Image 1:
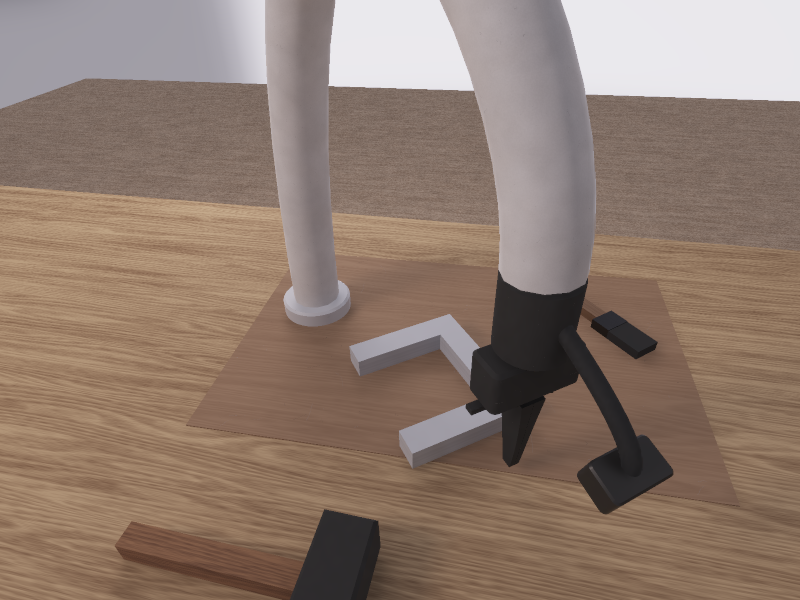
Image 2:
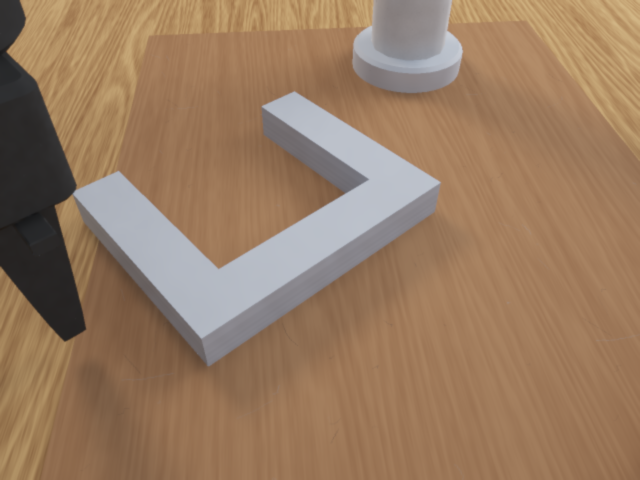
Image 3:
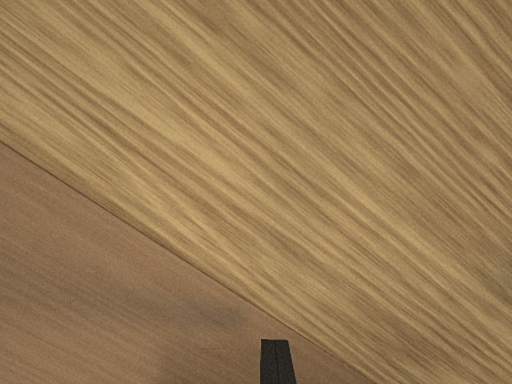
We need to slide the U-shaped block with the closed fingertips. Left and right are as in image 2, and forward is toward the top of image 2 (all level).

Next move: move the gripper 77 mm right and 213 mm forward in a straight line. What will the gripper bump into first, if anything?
The U-shaped block
